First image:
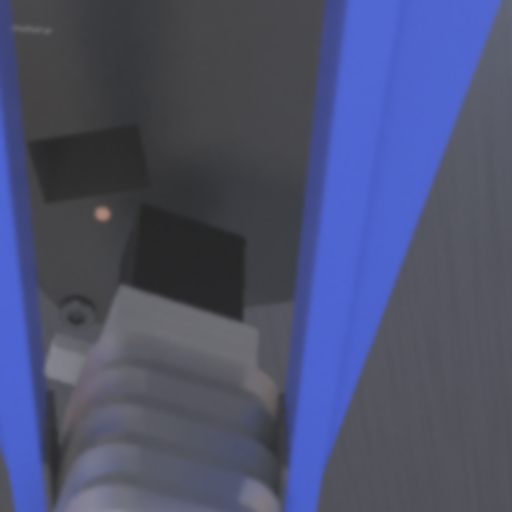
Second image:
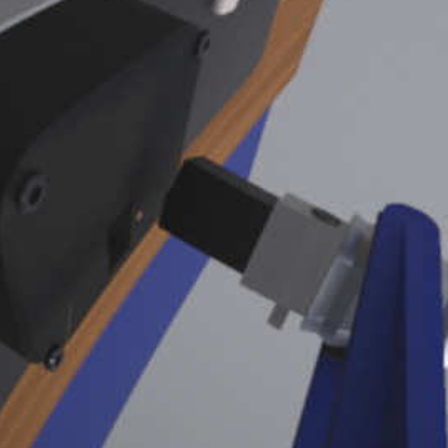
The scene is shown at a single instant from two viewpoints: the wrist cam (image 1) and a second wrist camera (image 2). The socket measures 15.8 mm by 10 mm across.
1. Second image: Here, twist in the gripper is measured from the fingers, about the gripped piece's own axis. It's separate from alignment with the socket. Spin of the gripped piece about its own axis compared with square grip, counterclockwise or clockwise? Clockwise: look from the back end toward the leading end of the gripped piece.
clockwise
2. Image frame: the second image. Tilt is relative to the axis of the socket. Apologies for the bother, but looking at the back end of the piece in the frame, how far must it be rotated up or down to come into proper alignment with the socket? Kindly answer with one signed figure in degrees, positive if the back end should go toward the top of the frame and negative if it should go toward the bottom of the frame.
+3.1°
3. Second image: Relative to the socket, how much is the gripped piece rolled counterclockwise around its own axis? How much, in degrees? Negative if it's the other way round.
-29.2
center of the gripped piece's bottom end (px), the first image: x=182, y=246
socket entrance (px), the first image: x=90, y=164
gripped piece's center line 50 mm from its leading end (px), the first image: x=164, y=497
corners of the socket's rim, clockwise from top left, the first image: x=26, y=141, x=137, y=123, x=152, y=187, x=44, y=204
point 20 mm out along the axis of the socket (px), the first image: x=83, y=255
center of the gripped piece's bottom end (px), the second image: x=178, y=188
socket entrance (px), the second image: x=120, y=237
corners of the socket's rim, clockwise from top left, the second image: x=133, y=197, x=130, y=246, x=107, y=275, x=108, y=226
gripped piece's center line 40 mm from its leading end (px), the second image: x=347, y=279
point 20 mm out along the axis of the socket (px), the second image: x=201, y=279
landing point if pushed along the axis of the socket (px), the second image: x=146, y=172
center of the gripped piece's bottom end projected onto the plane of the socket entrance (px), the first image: x=182, y=211
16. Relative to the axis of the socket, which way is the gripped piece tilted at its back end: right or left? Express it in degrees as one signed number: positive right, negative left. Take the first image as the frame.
-2.6
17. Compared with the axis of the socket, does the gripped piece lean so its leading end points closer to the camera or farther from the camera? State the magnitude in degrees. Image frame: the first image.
farther, 1.7°
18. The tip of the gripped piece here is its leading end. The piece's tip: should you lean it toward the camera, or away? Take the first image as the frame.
toward
